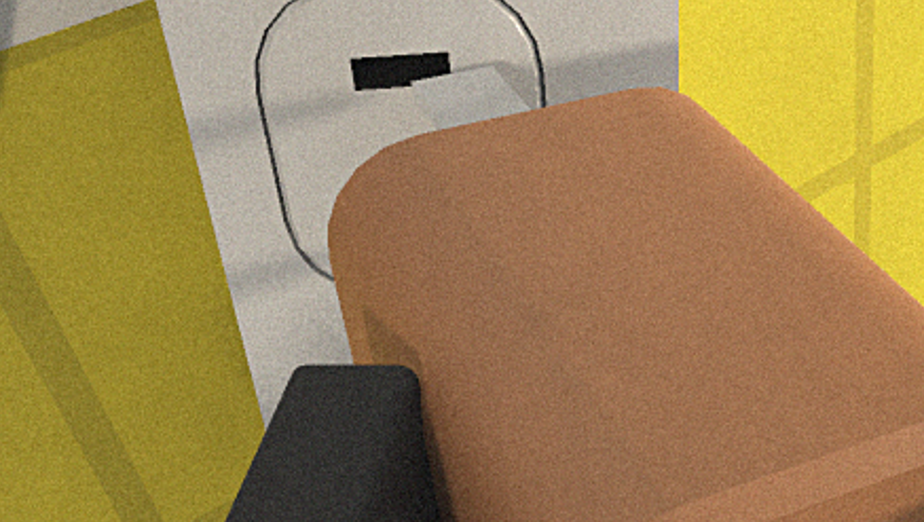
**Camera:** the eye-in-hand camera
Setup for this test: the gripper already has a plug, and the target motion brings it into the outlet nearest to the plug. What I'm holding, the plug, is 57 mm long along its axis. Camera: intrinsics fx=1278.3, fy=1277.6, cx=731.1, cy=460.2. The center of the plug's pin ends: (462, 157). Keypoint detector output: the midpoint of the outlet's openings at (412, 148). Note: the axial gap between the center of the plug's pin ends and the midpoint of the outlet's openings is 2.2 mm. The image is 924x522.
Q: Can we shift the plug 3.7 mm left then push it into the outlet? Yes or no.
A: No. Tilt the plug's rear end 13° left and 2° closer to the camera, pivoting on its tip. Then make that move, and guide it straight in.

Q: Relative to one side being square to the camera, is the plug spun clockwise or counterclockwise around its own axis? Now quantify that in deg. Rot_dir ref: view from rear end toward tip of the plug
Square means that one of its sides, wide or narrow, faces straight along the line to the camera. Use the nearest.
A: 26° clockwise
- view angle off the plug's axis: 31°
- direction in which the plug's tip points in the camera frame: [-0.46, -0.59, 0.66]
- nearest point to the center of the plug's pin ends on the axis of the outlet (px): (414, 160)
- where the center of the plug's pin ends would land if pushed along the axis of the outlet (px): (460, 145)
